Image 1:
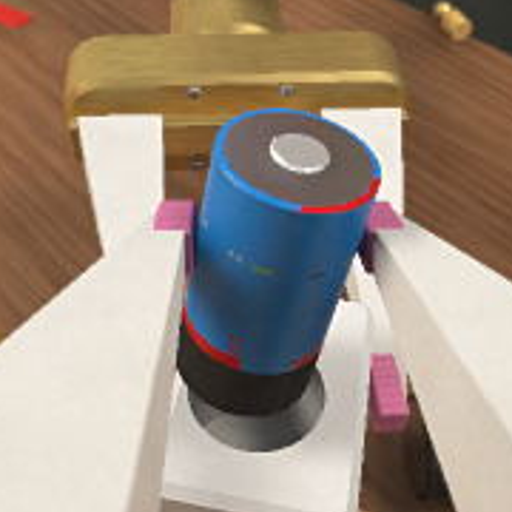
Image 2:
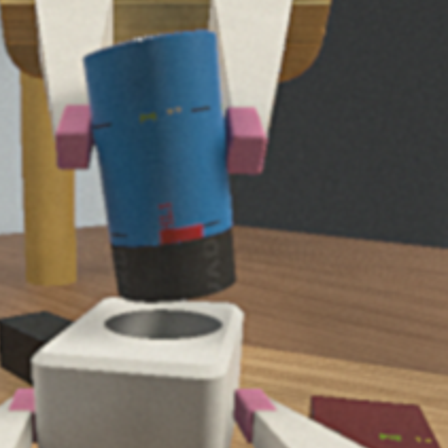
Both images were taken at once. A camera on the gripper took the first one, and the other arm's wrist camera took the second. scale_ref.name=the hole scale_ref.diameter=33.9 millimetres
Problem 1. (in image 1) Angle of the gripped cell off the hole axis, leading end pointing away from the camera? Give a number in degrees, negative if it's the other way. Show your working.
If it were straight, the gripped cell would be seen about 37° from end-on
It's seen about 40° from end-on
Its rear end leans 40 - 37 = 3° away from the camera, so its leading end points towards the camera
So: -3
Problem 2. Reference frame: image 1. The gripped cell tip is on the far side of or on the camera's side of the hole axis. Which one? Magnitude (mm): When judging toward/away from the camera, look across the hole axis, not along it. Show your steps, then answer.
Image 1: leading end at (243, 358), hole at (256, 389)
Image 2: leading end at (176, 287), hole at (162, 323)
Let g be the gap along the axis, d the offset away from image 1's camera, and s the offset to the right in image 1
s ≈ -3.8 mm
In image 1 it looks 6.8 mm out along the axis: 0.57 g + 0.82 d + 0.01 s = 6.8
In image 2 it looks 10.1 mm out along the axis: 0.96 g - 0.26 d + 0.02 s = 10.1
Solving: g = 10.8 mm, d = 0.8 mm
So: 0.8 mm to the far side
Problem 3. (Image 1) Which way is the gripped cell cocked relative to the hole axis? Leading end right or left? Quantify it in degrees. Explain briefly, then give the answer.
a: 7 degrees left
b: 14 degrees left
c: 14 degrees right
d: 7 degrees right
Leading end at (243, 358)
50 mm back along its center line: (287, 198)
If it were straight, that would be at (254, 202)
The difference has a component of 32.4 px right
At about 5.02 px/mm, that's 32.4 / 5.02 = 6.5 mm
Its rear end leans asin(6.5 / 50) = 7° that way, so its leading end points left
So: a
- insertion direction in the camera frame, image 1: [-0.05, 0.77, 0.64]
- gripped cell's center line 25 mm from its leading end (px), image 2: (165, 196)
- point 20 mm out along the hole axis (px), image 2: (163, 253)
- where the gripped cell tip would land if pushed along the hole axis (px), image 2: (175, 324)
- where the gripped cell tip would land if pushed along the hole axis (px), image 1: (241, 385)
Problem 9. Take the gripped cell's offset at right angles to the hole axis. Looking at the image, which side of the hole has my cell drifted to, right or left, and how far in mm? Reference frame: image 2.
Right, 3.7 mm
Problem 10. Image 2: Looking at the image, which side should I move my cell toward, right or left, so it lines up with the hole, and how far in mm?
Left, 3.7 mm
